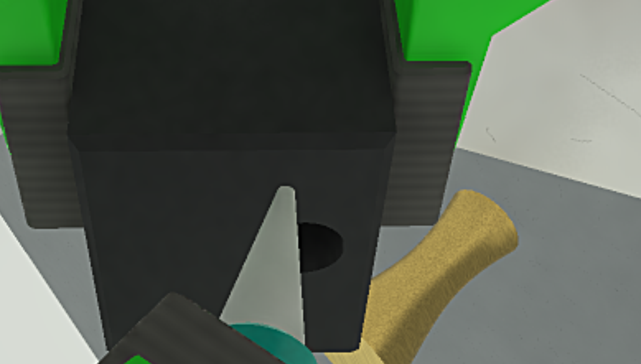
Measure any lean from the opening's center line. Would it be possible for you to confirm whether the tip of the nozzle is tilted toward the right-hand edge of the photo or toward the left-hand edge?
It is tilted toward the right-hand edge.
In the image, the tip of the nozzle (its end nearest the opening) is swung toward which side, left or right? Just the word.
right
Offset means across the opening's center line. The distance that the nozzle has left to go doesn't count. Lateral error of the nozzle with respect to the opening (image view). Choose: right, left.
Left
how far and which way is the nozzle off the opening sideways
1.4 mm left
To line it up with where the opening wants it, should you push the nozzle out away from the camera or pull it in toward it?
Push out
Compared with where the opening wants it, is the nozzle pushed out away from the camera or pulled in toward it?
Pulled in
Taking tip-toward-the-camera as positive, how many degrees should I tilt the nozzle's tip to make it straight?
6 degrees
